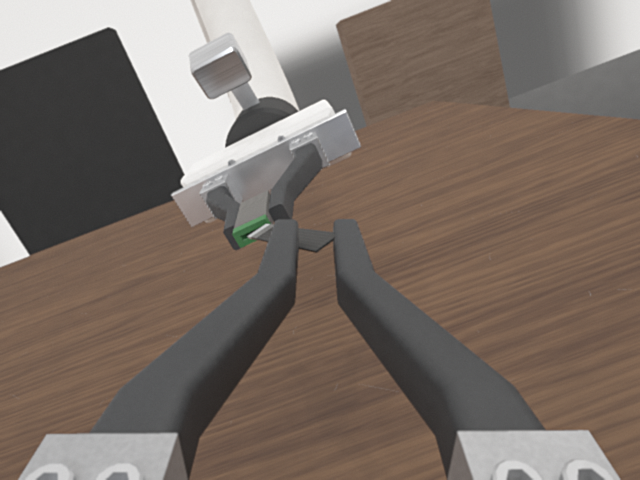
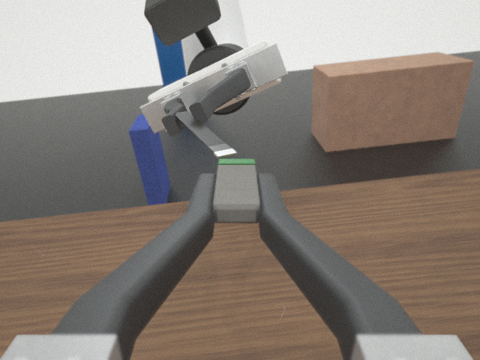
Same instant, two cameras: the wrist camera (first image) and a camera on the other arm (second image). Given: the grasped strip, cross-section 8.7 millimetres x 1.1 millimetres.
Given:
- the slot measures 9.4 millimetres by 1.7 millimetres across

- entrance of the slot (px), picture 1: (252, 233)
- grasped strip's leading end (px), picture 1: (257, 231)
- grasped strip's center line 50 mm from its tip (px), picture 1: (316, 240)
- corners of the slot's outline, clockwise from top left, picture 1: (241, 236), (262, 226), (264, 230), (243, 240)
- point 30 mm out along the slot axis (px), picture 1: (246, 268)
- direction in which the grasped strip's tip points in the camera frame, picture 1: [-0.45, -0.08, 0.89]
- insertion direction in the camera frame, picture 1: [-0.07, -0.41, 0.91]
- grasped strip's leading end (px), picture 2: (227, 155)
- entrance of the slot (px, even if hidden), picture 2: (236, 166)
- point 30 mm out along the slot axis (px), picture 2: (236, 142)
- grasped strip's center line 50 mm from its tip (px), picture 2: (185, 116)
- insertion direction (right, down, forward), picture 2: [0.00, 0.44, -0.90]
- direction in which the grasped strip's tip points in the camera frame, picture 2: [0.48, 0.48, -0.74]
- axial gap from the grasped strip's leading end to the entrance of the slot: 6.8 mm
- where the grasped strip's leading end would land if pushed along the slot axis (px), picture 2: (227, 161)
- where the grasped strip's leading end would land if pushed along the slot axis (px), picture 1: (258, 224)
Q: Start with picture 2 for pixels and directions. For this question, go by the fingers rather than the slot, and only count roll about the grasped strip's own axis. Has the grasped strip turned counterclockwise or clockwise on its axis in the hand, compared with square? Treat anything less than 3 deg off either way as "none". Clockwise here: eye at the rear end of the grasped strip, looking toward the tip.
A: counterclockwise
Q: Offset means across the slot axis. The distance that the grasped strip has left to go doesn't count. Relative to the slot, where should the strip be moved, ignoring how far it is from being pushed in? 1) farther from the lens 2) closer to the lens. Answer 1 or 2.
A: 1
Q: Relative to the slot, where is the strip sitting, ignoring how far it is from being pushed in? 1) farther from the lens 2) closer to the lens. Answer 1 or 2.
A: 2
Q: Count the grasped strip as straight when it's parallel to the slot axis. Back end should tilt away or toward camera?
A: away
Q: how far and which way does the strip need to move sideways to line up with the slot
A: 4.0 mm right
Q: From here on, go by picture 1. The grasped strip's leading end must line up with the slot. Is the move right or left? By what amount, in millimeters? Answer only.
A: left, 1.8 mm
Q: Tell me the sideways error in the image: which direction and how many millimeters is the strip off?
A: Right, 1.8 mm
